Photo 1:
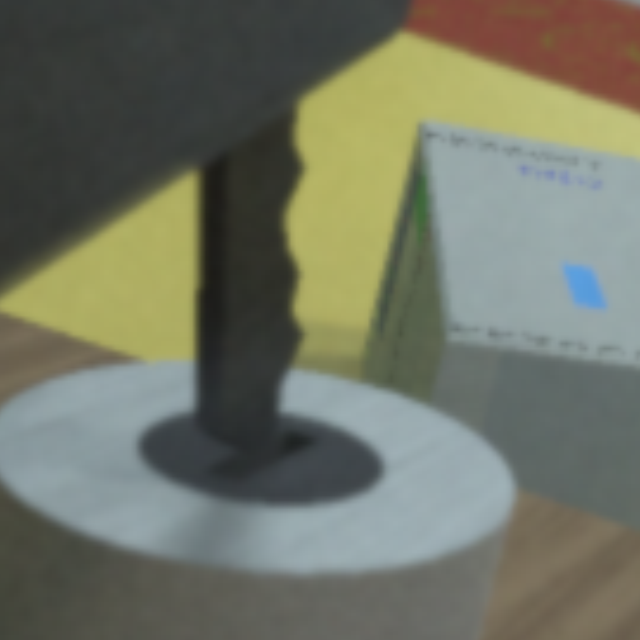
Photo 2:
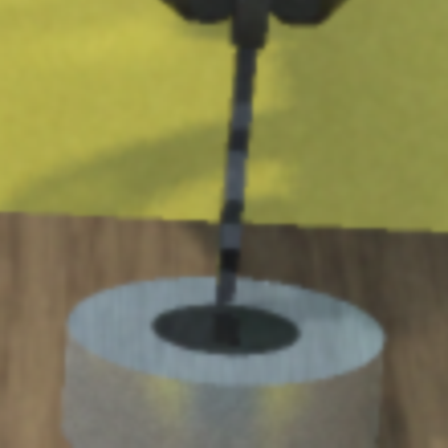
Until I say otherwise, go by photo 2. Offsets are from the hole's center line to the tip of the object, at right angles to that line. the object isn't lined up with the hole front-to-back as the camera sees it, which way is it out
back, away from the camera
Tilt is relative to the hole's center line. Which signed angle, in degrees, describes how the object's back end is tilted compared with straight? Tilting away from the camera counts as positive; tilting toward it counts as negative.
+16°
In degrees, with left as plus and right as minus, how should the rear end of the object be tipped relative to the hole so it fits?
+2°
